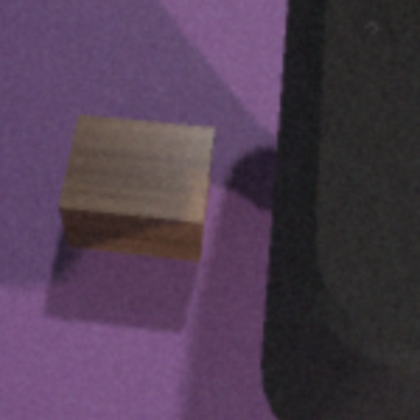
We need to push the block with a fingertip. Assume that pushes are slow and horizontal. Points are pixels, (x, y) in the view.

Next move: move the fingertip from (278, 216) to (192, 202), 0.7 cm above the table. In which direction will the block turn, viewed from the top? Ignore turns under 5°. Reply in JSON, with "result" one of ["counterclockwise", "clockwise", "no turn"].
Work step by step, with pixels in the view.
In the view, it goes mostly left.
The center of mass is at (139, 188). Projected to the push's height, it's at (140, 194).
The push's line passes through the center of mass.
Pushing left, through the center of mass, slides it with almost no turn.
Answer: {"result": "no turn"}
